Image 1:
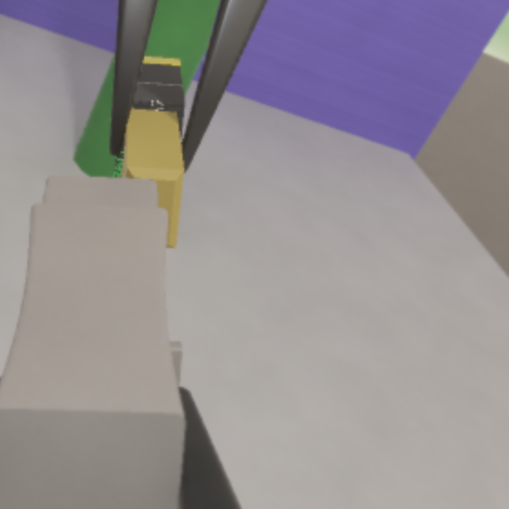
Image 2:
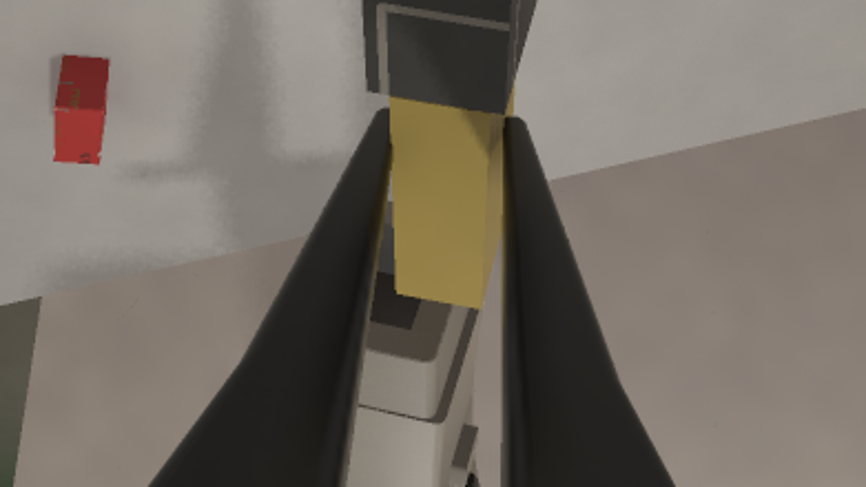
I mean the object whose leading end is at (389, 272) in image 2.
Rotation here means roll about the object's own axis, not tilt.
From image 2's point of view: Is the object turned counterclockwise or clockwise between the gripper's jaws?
clockwise

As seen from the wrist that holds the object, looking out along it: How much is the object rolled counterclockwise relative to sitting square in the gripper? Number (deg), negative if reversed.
2

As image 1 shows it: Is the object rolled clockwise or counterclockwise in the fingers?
counterclockwise

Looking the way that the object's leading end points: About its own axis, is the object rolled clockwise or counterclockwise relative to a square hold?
counterclockwise

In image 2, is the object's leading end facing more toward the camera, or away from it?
toward
